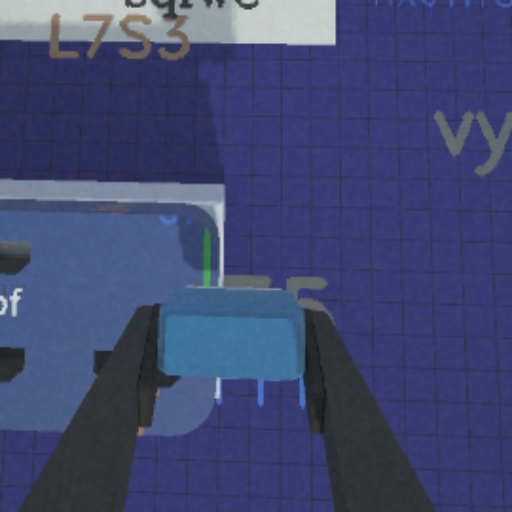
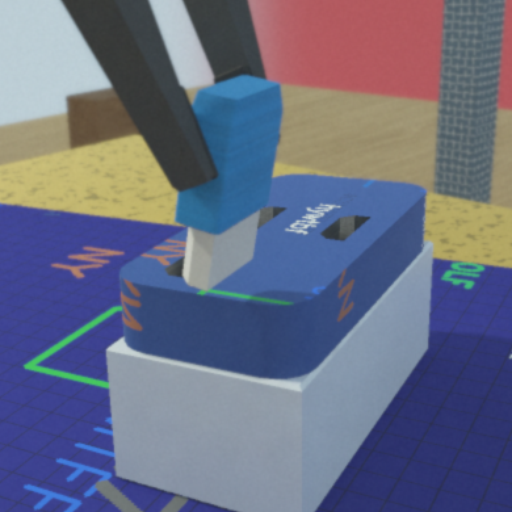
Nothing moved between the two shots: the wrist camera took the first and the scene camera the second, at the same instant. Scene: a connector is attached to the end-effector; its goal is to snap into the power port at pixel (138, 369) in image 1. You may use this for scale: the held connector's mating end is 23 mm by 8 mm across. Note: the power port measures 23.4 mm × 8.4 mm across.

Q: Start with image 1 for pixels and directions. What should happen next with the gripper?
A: Swing the connector's back end 2.7 degrees to the right and 9.5 degrees further from the camera, pivoting on its tip. Move the connector 20 mm to the left and 23 mm further from the camera. Then push it straight in.
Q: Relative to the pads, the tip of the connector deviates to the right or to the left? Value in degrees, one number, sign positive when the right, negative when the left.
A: +0.7
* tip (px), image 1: [233, 305]
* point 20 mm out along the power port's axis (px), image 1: [122, 412]
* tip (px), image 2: [215, 270]
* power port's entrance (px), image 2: [193, 261]
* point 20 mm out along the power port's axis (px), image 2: [190, 187]
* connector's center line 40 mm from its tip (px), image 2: [239, 97]
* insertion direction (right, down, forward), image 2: [0.05, 0.94, 0.35]
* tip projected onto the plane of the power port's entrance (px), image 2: [216, 304]
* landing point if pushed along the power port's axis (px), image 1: [233, 293]
